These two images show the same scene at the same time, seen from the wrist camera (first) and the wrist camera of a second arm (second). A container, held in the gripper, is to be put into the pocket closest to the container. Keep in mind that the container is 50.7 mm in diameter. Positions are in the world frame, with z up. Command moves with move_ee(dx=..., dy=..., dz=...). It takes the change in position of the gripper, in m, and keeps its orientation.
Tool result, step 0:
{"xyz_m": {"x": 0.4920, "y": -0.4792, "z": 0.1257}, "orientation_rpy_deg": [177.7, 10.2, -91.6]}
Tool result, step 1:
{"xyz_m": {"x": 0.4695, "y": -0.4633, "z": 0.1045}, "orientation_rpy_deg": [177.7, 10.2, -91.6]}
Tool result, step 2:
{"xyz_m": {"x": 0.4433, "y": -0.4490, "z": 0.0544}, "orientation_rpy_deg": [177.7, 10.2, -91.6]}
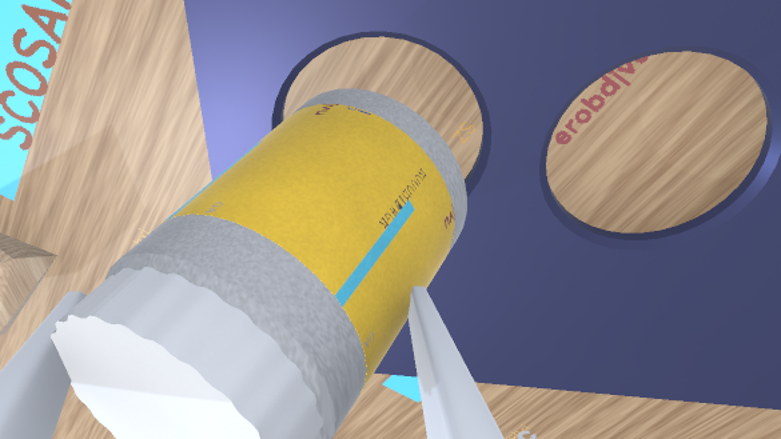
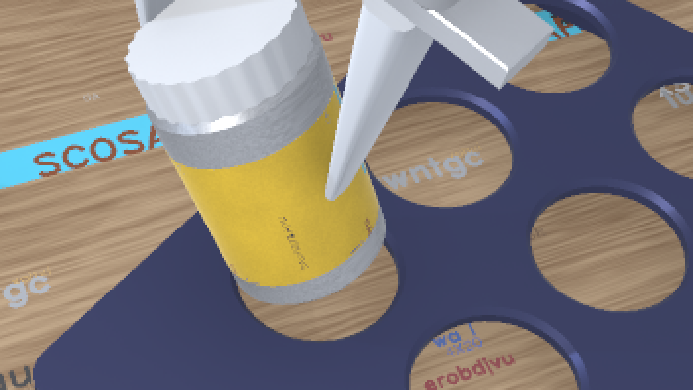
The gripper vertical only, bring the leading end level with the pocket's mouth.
move_ee(dx=0.0000, dy=0.0000, dz=-0.0133)
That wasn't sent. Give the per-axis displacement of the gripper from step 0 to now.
{"x": -0.0487, "y": 0.0302, "z": -0.0713}
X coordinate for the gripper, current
0.4433
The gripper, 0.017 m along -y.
move_ee(dx=0.0000, dy=-0.0170, dz=0.0000)
